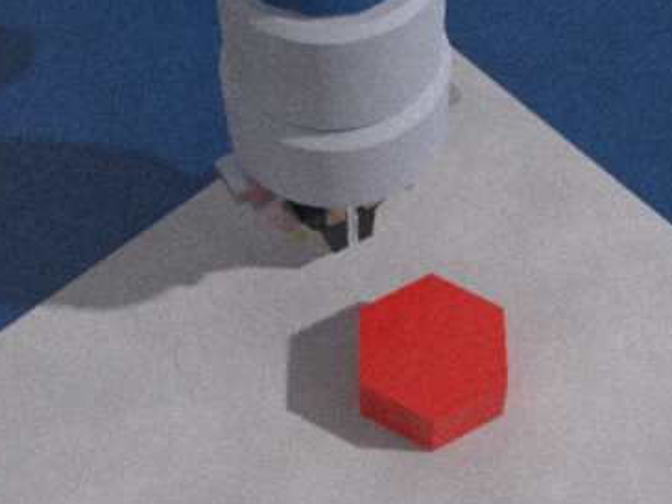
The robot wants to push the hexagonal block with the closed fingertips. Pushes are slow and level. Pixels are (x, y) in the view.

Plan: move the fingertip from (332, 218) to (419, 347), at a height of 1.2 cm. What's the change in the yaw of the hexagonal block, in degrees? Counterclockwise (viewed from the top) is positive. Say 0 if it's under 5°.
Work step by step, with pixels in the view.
In the view, it goes mostly down.
The center of mass is at (431, 361).
The push's line passes through the center of mass.
Pushing down, through the center of mass, slides it with almost no turn.
Answer: 0
